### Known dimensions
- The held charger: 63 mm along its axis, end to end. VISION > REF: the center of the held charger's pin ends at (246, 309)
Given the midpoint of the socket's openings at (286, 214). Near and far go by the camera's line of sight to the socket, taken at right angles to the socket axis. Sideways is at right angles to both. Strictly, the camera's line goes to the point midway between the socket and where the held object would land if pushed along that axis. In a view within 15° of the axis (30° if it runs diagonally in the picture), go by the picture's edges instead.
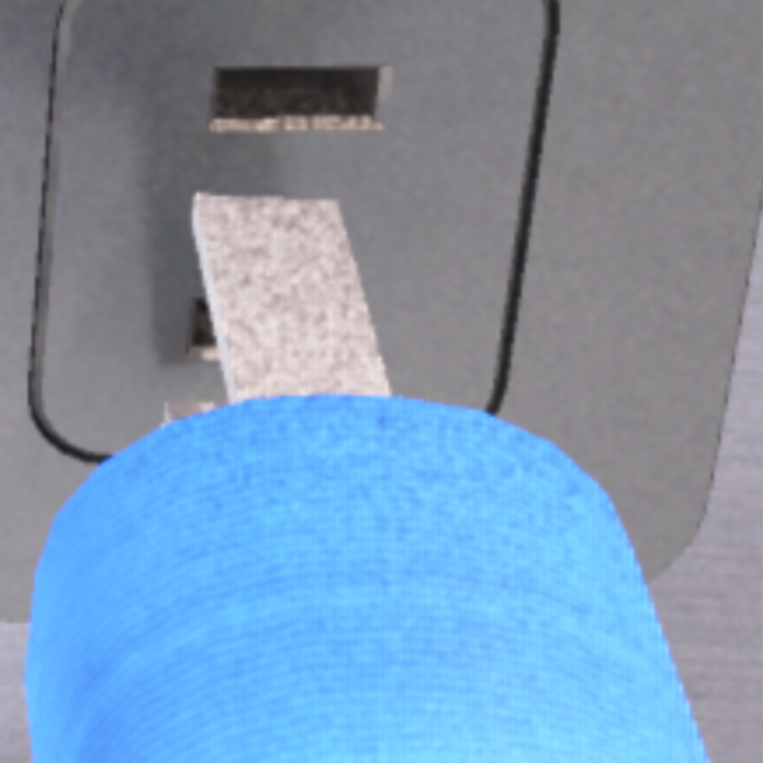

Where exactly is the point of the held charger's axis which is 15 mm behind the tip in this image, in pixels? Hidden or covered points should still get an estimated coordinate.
(305, 571)
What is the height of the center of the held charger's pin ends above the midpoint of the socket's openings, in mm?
2.3 mm
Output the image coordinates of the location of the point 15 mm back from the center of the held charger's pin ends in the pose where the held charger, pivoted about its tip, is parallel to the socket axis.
(343, 539)
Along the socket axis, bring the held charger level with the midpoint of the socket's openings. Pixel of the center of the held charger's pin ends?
(233, 278)
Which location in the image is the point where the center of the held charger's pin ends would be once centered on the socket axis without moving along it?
(301, 245)
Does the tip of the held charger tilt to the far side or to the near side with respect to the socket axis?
Near side
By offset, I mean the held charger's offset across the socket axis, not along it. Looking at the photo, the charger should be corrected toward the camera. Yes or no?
Yes
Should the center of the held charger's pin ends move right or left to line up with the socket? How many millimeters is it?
Right, 3.5 mm
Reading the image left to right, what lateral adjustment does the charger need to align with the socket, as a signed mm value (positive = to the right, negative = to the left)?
+3.5 mm
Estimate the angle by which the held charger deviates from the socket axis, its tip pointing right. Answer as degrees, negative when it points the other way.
7.6
